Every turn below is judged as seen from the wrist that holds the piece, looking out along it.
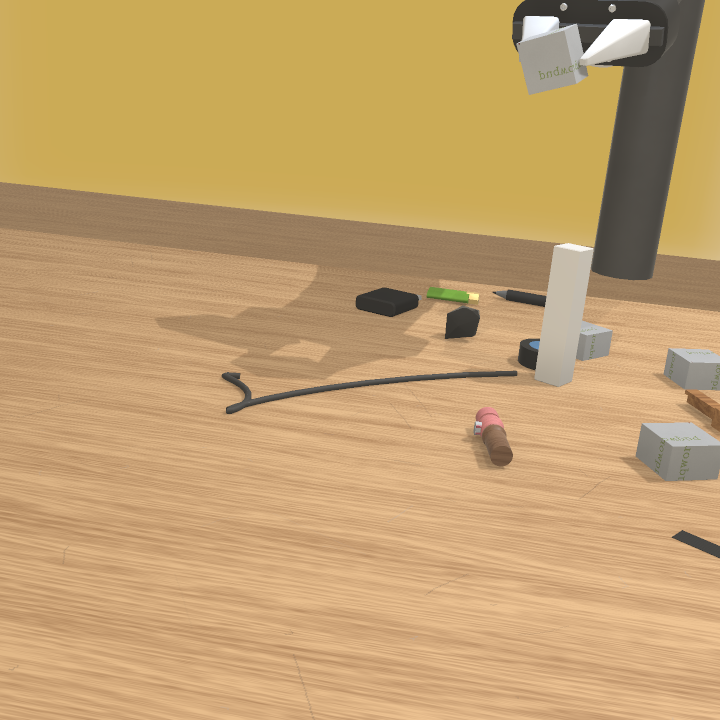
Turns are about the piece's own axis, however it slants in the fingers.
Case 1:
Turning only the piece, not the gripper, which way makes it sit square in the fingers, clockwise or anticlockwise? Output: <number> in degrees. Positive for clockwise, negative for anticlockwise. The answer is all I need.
-17
